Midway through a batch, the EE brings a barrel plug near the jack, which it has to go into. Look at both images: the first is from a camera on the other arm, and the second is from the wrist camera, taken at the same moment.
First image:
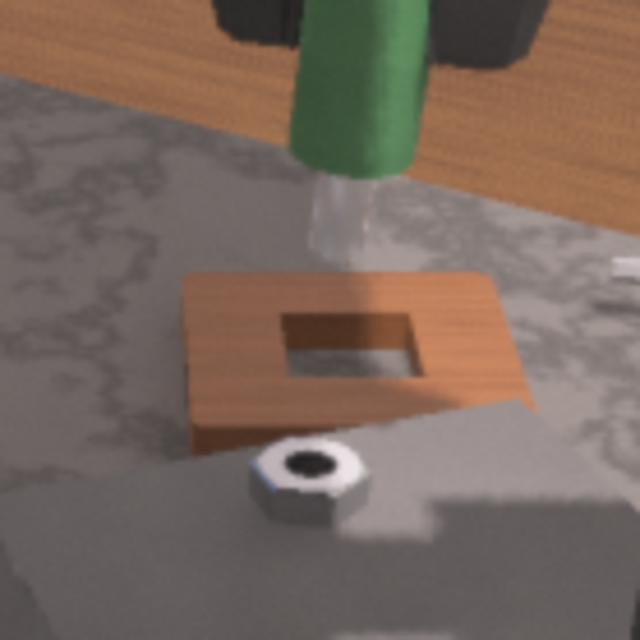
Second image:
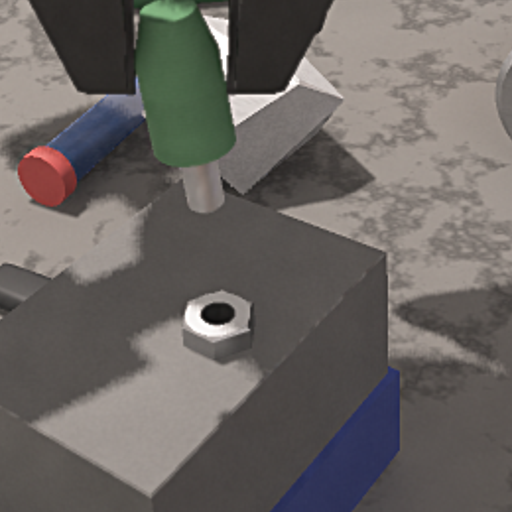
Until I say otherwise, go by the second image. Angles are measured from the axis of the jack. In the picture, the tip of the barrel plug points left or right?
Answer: right

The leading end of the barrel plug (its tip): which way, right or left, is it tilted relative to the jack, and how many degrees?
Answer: Right, 5°

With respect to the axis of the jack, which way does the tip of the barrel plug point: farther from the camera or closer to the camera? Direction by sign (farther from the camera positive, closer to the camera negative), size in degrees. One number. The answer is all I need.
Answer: -1

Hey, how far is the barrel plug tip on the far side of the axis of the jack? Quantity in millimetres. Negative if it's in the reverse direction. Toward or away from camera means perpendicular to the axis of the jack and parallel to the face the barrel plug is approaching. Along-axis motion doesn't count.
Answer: -2.1
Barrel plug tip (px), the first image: (334, 254)
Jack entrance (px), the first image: (310, 464)
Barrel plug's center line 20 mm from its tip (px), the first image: (364, 57)
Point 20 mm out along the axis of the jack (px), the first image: (322, 286)
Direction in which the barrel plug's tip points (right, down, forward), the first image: [-0.08, 0.76, 0.65]
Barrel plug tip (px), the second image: (207, 206)
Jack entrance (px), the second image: (217, 313)
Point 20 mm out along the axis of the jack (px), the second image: (208, 211)
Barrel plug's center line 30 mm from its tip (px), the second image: (171, 26)
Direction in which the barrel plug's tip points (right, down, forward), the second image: [0.18, 0.87, 0.46]
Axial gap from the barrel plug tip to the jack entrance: 22.5 mm
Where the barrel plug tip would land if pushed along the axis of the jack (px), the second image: (218, 322)
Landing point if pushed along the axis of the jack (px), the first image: (320, 455)
